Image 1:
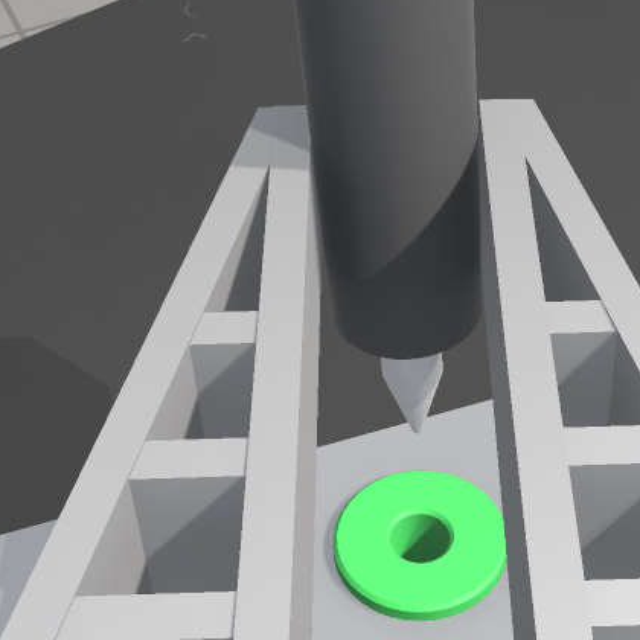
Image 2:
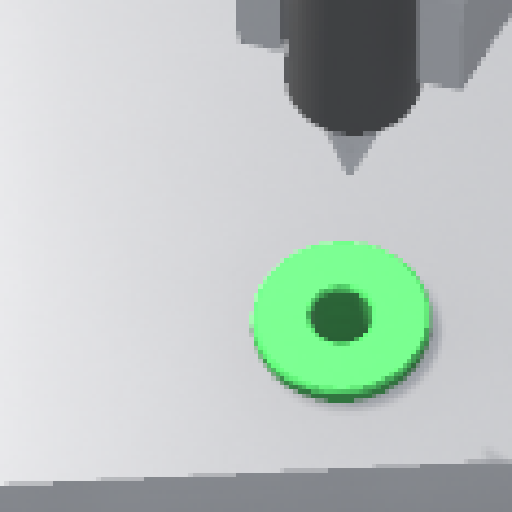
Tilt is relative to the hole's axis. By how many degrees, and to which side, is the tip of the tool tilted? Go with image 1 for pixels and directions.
2° to the right
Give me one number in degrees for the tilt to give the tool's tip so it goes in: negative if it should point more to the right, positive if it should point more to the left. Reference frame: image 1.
+2°
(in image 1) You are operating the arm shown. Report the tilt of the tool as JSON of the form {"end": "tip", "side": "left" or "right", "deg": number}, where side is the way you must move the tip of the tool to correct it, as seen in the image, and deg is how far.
{"end": "tip", "side": "left", "deg": 2}
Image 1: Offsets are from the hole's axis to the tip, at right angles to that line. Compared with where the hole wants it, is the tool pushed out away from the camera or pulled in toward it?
Pulled in
